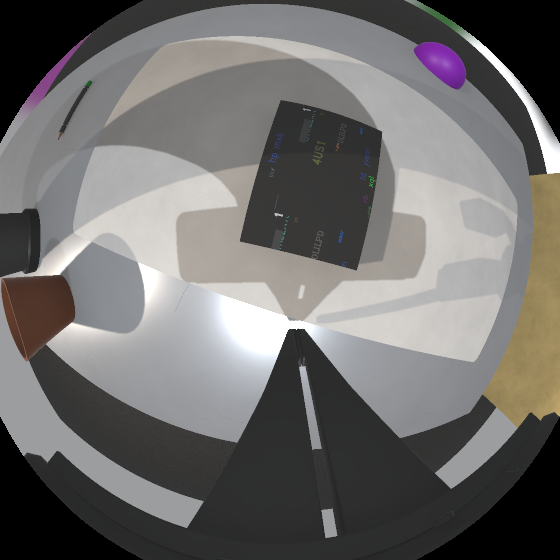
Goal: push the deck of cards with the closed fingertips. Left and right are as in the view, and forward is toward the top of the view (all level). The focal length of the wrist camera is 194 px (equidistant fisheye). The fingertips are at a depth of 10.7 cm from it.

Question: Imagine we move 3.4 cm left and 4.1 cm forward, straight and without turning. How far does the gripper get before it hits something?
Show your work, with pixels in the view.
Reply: Path of the gripper's tip: (296, 332) to (232, 260)
Height above the table: 1.2 cm to 1.2 cm
Nothing is in the way.
Answer: All the way
